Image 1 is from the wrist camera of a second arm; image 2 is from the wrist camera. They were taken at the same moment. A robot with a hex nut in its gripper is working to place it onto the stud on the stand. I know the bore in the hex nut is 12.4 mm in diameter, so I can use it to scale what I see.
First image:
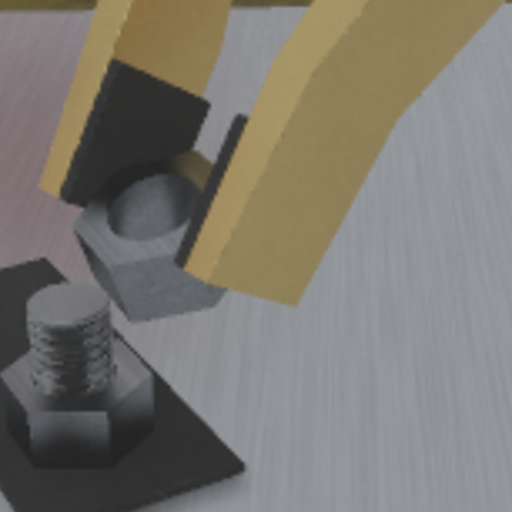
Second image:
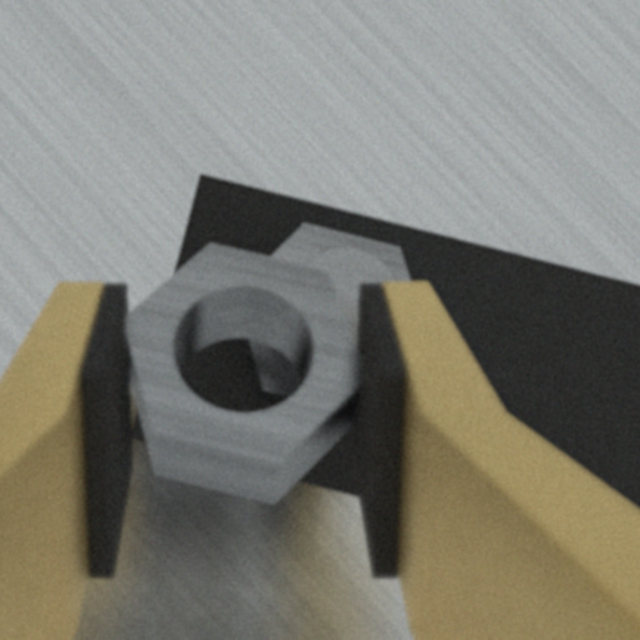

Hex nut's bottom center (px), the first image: [175, 266]
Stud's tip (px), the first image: [67, 301]
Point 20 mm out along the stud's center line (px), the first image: [53, 161]
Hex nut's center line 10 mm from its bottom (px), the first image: [154, 208]
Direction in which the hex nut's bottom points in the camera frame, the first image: [0.30, 0.57, 0.76]
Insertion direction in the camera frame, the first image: [0.06, 0.77, 0.64]
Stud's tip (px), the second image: [346, 299]
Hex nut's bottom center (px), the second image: [239, 396]
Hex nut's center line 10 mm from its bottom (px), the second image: [243, 348]
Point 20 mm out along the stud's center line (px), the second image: [377, 260]
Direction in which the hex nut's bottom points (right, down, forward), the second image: [-0.03, 0.54, 0.84]
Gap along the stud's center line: 5.5 mm
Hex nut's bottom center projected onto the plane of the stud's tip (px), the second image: [237, 401]
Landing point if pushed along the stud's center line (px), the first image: [176, 303]

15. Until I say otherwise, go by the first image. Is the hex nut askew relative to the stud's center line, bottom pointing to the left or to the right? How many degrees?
Right, 15°

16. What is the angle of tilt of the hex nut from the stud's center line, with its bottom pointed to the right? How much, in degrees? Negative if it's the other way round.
15

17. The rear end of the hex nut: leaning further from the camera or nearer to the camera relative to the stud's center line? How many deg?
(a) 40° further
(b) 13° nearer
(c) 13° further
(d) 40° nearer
b

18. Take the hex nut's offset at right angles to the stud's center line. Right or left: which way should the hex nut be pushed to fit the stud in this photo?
It should be pushed to the left.

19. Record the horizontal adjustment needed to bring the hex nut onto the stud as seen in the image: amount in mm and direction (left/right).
14.9 mm left

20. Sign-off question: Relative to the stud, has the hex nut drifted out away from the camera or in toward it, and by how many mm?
In toward the camera, 2.7 mm

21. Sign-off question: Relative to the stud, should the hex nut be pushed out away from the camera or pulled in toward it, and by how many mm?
Out away from the camera, 2.7 mm

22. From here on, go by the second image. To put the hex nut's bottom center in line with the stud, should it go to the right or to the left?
Right

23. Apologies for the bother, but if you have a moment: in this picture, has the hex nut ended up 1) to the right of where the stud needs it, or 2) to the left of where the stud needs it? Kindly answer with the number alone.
2
